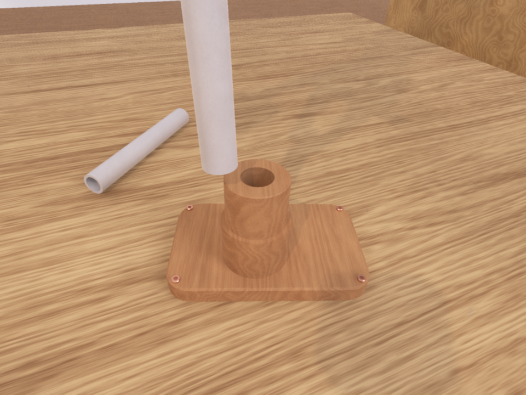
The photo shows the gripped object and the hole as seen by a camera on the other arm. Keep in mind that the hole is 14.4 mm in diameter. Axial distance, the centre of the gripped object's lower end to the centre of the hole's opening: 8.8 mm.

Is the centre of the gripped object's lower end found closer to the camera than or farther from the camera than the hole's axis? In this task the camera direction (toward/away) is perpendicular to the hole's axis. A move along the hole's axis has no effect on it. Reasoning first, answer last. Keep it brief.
Tip at [220, 165], hole at [257, 176]
Gap along the axis ≈ 8.8 mm
Pushed straight in, it lands at [220, 183]
Its miss has a component of 7.0 px closer to the camera
Scale that way ≈ 1.43 px/mm
Offset = 7.0 / 1.43 = 4.9 mm
Answer: closer
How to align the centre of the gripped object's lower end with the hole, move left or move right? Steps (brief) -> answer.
Tip at [220, 165], hole at [257, 176]
Gap along the axis ≈ 8.8 mm
Pushed straight in, it lands at [220, 183]
Its miss has a component of 36.6 px left
Scale that way ≈ 2.44 px/mm
Offset = 36.6 / 2.44 = 15.0 mm
Answer: right
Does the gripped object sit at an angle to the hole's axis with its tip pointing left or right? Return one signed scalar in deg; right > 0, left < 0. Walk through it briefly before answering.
Tip at [220, 165]
50 mm back along its center line: [206, 25]
If it were straight, that would be at [213, 27]
The difference has a component of 7.7 px left
At about 3.29 px/mm, that's 7.7 / 3.29 = 2.3 mm
Its back end leans asin(2.3 / 50) = 3° that way, so its tip points right
Answer: 3
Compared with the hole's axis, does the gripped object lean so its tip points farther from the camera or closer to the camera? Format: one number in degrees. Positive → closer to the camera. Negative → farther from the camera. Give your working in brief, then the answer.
Tip at [220, 165]
50 mm back along its center line: [206, 25]
If it were straight, that would be at [213, 27]
The difference has a component of 2.5 px farther from the camera
At about 0.85 px/mm, that's 2.5 / 0.85 = 2.9 mm
Its back end leans asin(2.9 / 50) = 3° that way, so its tip points closer to the camera
Answer: 3
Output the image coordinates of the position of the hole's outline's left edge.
[240, 176]
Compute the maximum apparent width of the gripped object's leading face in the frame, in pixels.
36 px
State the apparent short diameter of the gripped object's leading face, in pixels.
18 px
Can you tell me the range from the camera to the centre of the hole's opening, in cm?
15.0 cm
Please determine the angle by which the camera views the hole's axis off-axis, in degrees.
55°
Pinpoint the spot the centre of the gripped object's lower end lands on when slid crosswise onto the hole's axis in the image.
[258, 158]
